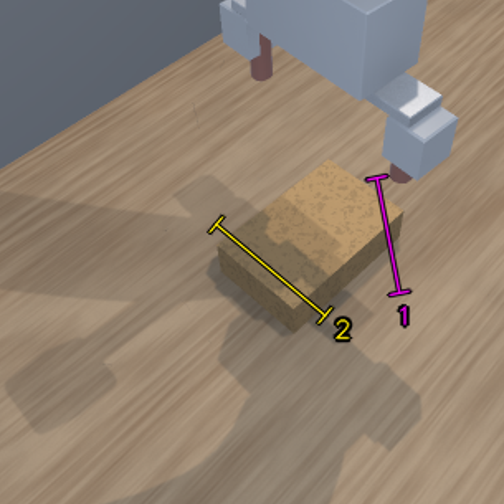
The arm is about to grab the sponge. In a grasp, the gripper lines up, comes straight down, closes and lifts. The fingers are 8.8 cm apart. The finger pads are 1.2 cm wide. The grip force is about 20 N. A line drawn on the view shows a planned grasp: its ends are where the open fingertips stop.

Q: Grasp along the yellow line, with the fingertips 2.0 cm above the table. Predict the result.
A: It's held firmly, and lifts cleanly.
